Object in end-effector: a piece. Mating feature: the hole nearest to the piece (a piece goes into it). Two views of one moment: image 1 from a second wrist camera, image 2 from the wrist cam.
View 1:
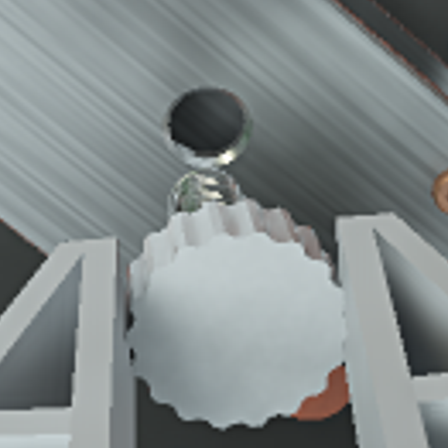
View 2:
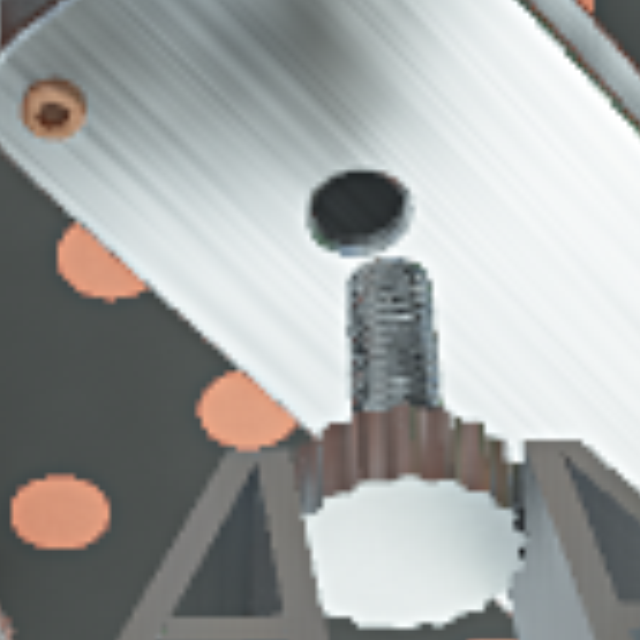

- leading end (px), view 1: (205, 201)
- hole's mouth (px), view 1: (207, 127)
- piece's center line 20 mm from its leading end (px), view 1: (234, 312)
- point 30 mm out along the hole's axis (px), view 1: (235, 327)
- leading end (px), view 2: (388, 286)
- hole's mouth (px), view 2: (359, 213)
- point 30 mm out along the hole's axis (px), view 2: (405, 499)
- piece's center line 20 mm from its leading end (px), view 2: (403, 516)
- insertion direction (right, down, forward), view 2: [0.01, -0.57, 0.82]
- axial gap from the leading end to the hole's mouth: 10.3 mm
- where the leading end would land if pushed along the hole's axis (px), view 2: (373, 197)
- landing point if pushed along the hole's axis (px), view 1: (198, 142)
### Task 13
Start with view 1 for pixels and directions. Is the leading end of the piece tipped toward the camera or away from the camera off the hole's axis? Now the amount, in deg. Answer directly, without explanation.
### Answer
away, 8 deg
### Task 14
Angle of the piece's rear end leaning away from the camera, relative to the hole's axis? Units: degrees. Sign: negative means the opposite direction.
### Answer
-8
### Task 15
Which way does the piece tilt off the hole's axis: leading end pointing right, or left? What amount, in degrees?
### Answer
left, 3 deg
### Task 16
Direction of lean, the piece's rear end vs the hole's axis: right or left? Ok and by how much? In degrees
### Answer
right, 3 deg
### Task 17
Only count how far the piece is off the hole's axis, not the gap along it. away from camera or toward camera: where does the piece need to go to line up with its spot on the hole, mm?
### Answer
toward camera, 1.3 mm
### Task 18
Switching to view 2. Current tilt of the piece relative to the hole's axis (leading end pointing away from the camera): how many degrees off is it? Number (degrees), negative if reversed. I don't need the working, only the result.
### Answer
-7
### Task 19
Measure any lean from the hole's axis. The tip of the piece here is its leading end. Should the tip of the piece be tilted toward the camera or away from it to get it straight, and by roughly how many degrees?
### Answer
Away from the camera, 7°
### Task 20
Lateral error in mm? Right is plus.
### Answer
1.2 mm
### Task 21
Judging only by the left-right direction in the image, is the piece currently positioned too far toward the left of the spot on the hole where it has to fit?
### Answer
No
